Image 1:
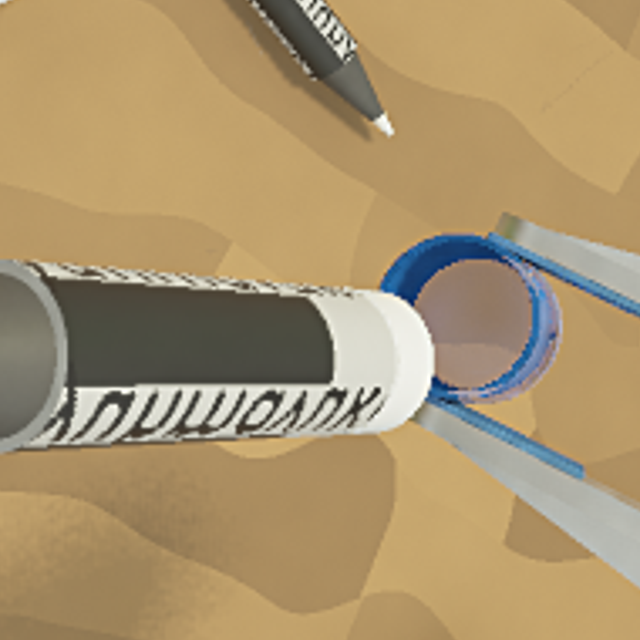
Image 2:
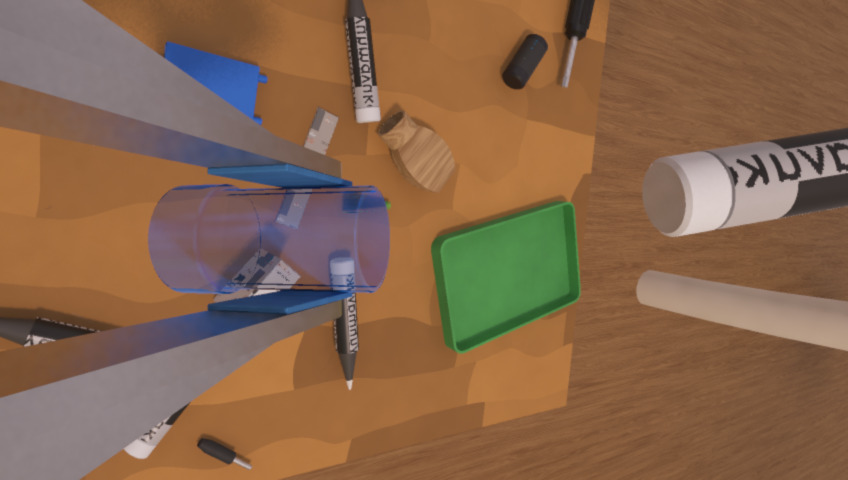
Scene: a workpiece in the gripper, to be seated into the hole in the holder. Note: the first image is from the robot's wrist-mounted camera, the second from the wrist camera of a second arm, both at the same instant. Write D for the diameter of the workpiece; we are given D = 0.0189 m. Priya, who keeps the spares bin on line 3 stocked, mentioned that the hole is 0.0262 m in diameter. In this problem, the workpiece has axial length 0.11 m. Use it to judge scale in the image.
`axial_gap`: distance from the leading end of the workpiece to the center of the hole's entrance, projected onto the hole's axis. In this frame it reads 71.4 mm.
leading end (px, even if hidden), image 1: (373, 362)
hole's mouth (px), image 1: (455, 316)
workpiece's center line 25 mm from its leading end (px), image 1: (271, 360)
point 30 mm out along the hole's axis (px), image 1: (437, 309)
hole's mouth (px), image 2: (374, 239)
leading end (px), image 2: (662, 198)
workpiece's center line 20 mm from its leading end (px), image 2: (741, 184)
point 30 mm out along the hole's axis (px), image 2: (486, 239)
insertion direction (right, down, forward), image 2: [-0.97, 0.00, 0.24]
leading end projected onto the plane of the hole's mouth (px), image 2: (374, 203)
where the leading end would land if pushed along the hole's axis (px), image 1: (432, 366)
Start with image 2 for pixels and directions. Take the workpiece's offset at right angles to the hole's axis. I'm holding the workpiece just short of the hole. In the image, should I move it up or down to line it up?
down
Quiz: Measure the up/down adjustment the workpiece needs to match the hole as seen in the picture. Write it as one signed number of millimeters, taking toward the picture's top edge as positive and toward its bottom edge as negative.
-9.7 mm
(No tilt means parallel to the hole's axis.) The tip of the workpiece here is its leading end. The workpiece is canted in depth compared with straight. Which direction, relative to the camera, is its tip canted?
Toward the camera
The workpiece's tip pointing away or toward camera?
toward
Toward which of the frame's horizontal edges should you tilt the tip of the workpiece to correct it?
Toward the top edge
